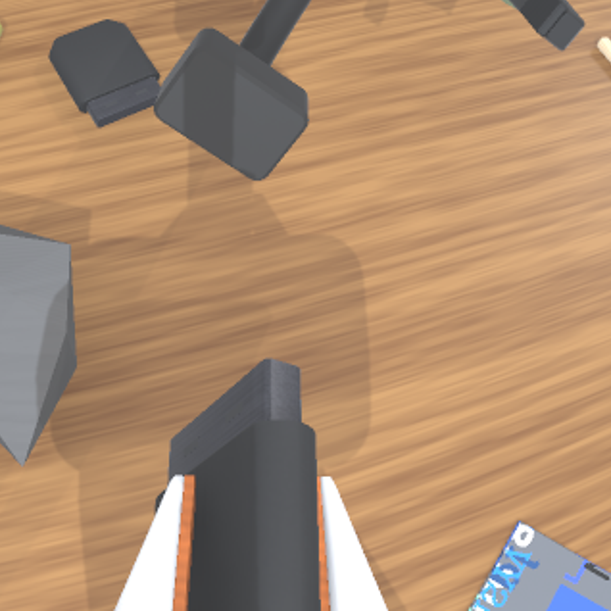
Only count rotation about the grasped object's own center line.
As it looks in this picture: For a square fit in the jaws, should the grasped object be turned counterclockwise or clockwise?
counterclockwise
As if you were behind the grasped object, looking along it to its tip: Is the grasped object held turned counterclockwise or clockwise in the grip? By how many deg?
clockwise, 29 deg
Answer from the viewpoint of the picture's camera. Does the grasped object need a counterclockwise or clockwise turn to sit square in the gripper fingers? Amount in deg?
counterclockwise, 29 deg
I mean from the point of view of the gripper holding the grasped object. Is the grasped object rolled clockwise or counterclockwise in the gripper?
clockwise
